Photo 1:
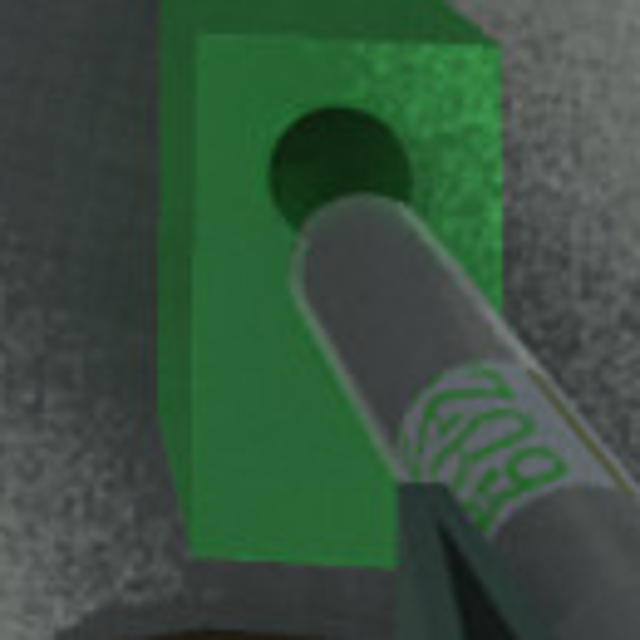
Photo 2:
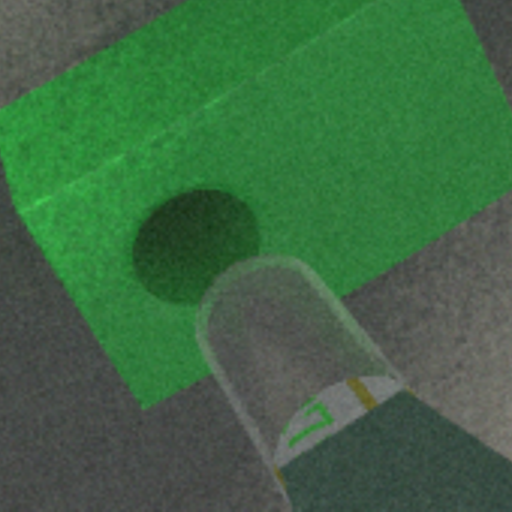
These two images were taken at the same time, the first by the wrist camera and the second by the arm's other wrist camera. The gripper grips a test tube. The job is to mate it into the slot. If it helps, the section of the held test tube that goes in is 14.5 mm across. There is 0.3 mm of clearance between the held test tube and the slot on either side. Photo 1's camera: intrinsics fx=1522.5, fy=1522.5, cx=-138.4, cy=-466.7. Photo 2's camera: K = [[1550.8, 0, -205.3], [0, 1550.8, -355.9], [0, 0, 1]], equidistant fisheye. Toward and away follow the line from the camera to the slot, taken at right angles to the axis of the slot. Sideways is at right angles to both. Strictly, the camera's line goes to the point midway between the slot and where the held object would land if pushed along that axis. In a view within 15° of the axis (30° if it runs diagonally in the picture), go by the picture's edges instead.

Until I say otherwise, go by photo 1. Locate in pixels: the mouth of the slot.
[343, 184]
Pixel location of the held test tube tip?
[360, 264]
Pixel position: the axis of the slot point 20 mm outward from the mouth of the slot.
[397, 264]
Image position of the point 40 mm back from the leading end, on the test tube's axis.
[548, 540]
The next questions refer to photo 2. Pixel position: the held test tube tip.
[259, 313]
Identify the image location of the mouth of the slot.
[200, 254]
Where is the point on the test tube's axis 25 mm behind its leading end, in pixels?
[334, 421]
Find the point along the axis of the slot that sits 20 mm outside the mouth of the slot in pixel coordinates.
[244, 342]
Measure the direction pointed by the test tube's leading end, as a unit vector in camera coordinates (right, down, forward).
[0.00, 0.00, 1.00]
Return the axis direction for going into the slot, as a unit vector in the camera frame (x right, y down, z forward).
[0.01, -0.09, 1.00]
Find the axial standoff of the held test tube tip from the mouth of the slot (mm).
13.9 mm
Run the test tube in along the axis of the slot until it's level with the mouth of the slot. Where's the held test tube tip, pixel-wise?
[227, 254]
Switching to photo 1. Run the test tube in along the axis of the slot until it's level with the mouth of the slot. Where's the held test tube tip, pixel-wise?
[326, 208]
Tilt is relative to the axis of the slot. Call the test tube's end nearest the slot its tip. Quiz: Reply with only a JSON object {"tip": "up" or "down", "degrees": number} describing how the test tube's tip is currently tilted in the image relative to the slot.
{"tip": "up", "degrees": 3}
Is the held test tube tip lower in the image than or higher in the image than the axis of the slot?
lower
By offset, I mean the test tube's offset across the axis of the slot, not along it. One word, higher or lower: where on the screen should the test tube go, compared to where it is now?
higher
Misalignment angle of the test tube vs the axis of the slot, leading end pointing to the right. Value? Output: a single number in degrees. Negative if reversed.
-4
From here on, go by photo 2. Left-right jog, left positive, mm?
2.7 mm
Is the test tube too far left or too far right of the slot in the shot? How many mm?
Right, 2.7 mm
